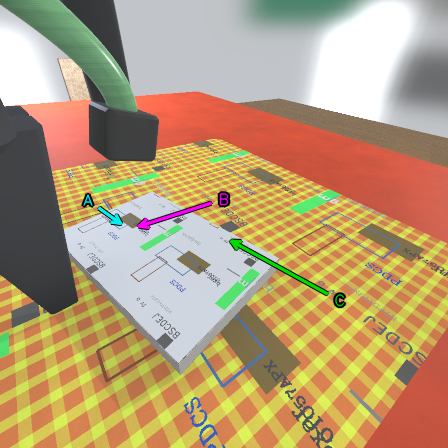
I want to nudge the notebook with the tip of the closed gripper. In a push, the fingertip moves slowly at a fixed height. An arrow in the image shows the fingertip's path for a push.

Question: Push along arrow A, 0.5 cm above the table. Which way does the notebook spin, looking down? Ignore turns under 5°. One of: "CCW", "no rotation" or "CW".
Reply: no rotation

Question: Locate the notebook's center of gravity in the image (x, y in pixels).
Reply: (161, 252)
